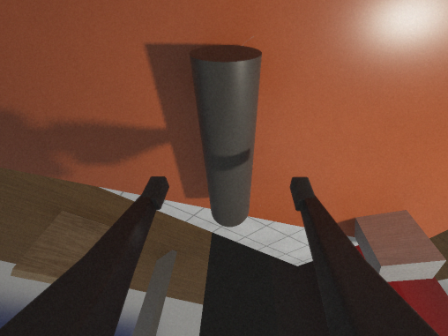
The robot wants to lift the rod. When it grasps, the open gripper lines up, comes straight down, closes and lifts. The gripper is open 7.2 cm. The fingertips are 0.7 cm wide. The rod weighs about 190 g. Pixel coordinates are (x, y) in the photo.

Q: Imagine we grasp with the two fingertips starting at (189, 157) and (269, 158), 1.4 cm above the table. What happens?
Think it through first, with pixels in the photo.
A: Way in: clear.
The fingers overlap it by 2.7 cm from their tips.
Width at the pads: 4.0 cm
Once gripped, the pads press on it head-on.
Weight: about 190 g
Center of mass: (228, 153), 1.3 cm horizontally from the middle of where it's gripped
The pads can hold that.
Answer: It's held firmly, and lifts cleanly.
